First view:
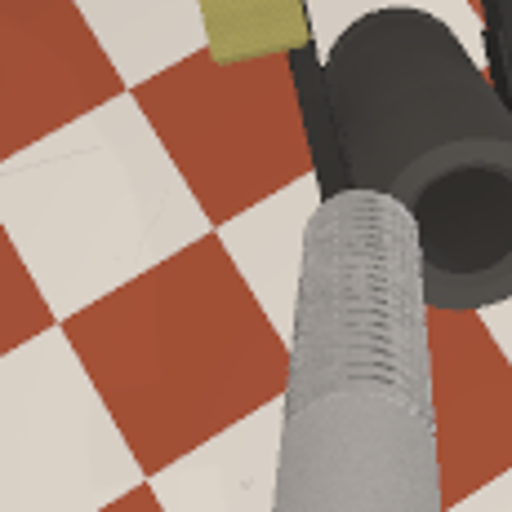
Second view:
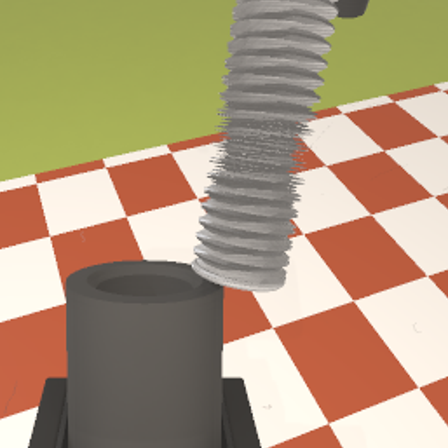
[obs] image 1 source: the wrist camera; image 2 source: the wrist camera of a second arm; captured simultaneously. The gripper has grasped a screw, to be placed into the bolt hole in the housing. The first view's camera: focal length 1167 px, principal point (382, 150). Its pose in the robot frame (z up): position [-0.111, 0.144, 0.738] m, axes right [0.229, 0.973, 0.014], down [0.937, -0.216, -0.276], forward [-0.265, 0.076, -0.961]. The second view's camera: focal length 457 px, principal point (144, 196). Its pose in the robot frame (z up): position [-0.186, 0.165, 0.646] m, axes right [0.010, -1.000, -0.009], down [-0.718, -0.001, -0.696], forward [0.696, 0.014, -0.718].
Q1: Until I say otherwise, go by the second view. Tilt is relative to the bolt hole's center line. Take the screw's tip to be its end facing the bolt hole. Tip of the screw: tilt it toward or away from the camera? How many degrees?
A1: Toward, 2°

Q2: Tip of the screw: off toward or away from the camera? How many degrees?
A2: Away, 2°

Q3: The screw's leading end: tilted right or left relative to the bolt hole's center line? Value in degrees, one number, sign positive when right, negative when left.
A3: -8

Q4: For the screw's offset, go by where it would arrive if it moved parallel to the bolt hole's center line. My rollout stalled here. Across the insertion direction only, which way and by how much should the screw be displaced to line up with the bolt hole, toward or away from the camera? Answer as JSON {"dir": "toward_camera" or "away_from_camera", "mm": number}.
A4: {"dir": "away_from_camera", "mm": 1.3}

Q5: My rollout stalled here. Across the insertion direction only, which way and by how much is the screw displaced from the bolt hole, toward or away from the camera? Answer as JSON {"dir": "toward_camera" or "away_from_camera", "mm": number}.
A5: {"dir": "toward_camera", "mm": 1.3}
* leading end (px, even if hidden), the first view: (361, 239)
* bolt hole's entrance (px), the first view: (471, 227)
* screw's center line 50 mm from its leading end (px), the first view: (357, 474)
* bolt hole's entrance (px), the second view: (144, 278)
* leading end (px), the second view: (236, 275)
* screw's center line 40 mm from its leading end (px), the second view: (281, 28)
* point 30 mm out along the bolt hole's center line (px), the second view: (144, 102)
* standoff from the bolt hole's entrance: 1.2 mm
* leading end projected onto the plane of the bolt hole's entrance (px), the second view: (236, 282)
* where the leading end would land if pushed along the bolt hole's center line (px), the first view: (360, 235)
